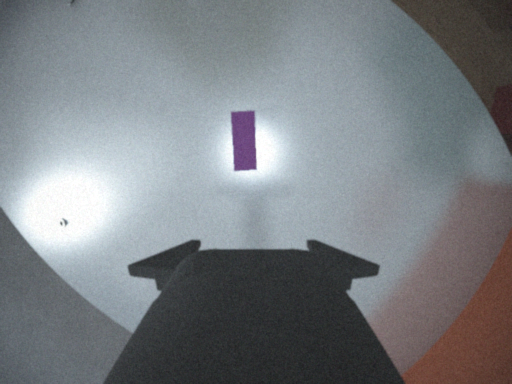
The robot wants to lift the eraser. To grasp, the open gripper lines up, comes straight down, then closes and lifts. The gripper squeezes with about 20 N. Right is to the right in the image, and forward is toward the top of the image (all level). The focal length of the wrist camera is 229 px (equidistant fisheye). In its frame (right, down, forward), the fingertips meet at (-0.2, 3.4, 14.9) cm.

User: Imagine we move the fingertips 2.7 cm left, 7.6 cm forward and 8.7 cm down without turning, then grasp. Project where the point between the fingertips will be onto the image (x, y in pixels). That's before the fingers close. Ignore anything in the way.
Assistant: (226, 136)

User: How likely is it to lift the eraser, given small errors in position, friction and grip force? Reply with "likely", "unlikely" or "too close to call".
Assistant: likely
